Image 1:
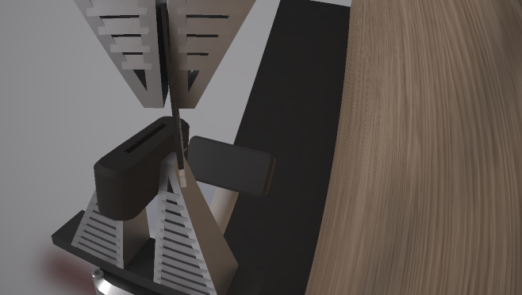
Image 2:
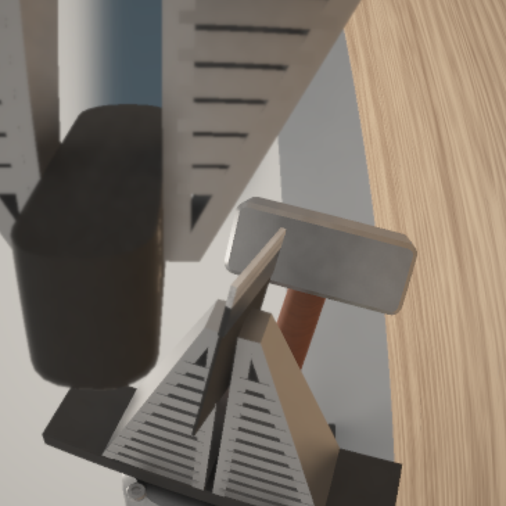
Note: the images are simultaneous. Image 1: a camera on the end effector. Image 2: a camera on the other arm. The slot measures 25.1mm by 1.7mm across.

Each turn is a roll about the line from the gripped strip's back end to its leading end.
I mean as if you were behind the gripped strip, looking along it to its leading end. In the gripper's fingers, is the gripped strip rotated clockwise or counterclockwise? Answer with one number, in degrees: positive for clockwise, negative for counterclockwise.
-7

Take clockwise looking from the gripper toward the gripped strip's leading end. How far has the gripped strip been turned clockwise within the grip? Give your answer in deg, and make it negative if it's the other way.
-7

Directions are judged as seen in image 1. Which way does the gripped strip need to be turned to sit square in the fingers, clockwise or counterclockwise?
Clockwise

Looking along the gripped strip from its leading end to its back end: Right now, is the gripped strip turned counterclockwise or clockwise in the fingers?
Clockwise
